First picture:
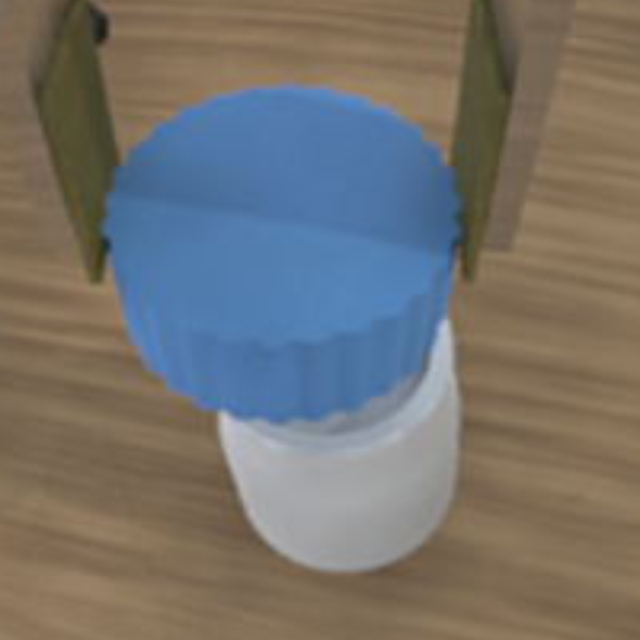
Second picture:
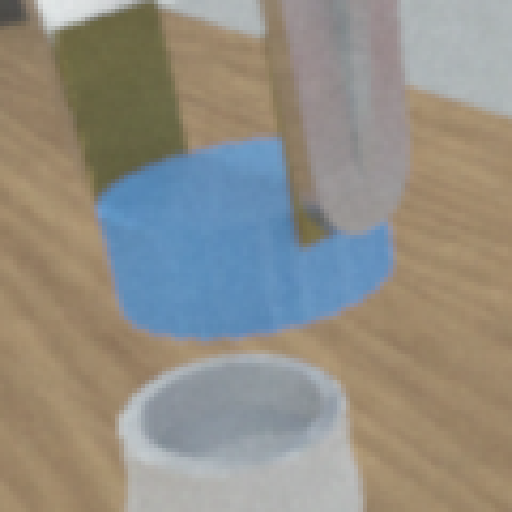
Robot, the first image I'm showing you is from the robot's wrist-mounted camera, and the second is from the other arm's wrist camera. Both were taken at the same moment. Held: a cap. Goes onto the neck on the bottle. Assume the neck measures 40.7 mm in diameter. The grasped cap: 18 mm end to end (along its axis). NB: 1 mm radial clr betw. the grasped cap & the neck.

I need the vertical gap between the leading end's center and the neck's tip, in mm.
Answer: 24 mm
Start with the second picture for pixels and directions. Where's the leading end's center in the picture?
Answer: [256, 279]
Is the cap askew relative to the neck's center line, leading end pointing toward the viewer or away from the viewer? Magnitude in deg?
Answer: toward, 3.5 degrees
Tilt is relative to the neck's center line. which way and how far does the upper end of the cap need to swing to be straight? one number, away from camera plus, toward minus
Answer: -3.5°
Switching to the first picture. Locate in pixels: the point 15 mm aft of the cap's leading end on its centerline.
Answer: [281, 213]
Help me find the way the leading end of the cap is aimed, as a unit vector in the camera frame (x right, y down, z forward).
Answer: [0.00, 0.49, 0.87]
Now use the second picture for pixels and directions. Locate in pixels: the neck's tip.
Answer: [231, 407]
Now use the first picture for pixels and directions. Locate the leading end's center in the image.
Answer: [284, 284]
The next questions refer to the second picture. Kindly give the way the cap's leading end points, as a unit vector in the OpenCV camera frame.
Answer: [0.16, 0.87, 0.46]
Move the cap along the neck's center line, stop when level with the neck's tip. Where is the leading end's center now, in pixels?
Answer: [271, 401]
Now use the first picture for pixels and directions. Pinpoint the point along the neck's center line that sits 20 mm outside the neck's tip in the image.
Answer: [320, 271]
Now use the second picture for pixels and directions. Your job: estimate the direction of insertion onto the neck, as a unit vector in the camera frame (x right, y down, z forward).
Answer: [0.09, 0.85, 0.51]
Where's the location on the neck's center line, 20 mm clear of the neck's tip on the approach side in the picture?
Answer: [217, 307]
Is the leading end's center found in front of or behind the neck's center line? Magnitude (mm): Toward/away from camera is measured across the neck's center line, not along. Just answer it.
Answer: 0 mm
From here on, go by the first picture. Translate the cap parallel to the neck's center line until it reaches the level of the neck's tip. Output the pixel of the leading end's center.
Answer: [301, 376]
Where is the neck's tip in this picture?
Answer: [330, 347]
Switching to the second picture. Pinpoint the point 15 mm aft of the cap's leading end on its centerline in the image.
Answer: [240, 195]
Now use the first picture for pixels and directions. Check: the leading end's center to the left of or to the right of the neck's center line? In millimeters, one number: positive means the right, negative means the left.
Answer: -5
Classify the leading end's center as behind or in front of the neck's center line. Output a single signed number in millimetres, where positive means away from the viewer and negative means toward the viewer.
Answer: -5
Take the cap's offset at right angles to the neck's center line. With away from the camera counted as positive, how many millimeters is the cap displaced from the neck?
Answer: -5 mm
